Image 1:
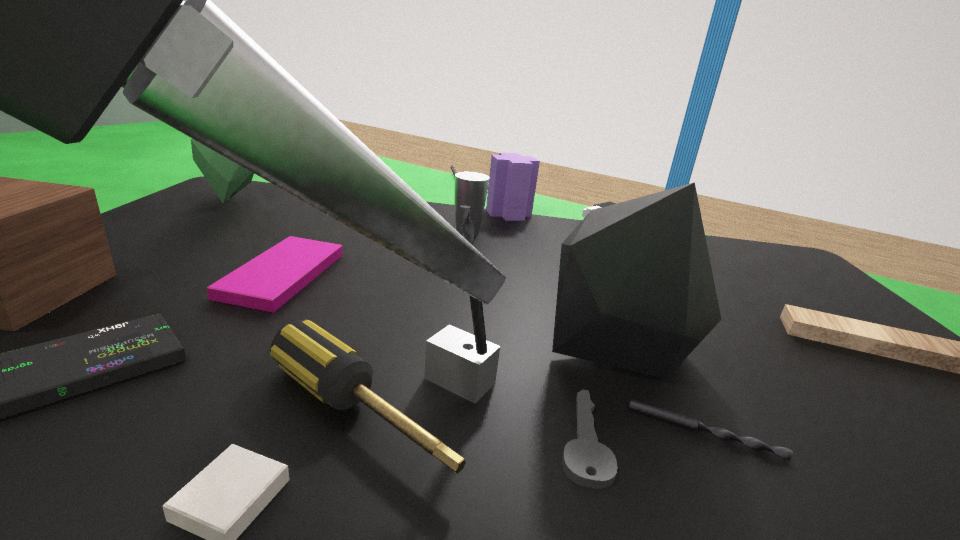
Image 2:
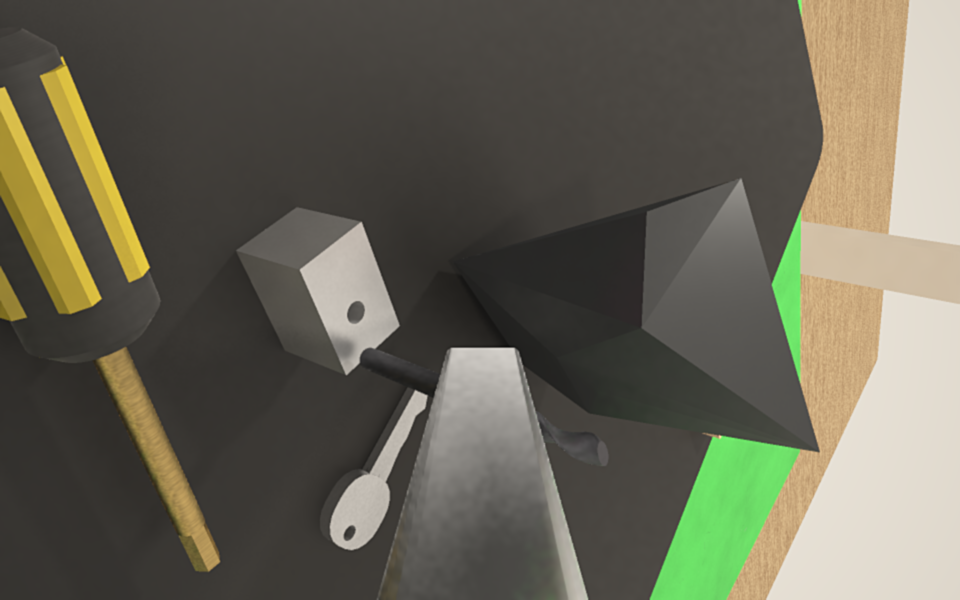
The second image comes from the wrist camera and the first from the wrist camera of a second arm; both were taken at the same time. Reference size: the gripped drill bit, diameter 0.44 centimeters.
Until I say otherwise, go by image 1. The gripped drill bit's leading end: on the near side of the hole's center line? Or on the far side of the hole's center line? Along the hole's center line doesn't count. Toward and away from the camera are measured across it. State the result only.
Near side
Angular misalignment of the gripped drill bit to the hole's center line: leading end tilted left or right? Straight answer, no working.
Right
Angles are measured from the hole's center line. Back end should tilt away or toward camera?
away
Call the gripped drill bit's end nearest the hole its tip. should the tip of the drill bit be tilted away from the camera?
no
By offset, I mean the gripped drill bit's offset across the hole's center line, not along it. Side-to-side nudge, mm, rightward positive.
-6 mm
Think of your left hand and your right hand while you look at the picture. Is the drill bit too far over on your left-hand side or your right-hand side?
It's too far over on the right-hand side.
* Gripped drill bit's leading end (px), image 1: (482, 352)
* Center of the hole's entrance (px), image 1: (468, 346)
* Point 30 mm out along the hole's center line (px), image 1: (474, 281)
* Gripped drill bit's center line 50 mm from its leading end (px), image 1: (468, 235)
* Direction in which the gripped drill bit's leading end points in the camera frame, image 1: [0.10, 0.88, 0.46]
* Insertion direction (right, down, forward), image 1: [-0.09, 0.90, 0.44]
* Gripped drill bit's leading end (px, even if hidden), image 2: (367, 357)
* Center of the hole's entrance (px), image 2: (356, 312)
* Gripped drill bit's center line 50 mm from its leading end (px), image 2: (549, 432)
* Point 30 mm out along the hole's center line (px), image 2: (474, 351)
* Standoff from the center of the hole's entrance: 3 mm
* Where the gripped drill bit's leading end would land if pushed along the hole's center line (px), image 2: (358, 354)
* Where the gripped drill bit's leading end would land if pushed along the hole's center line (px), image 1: (481, 357)
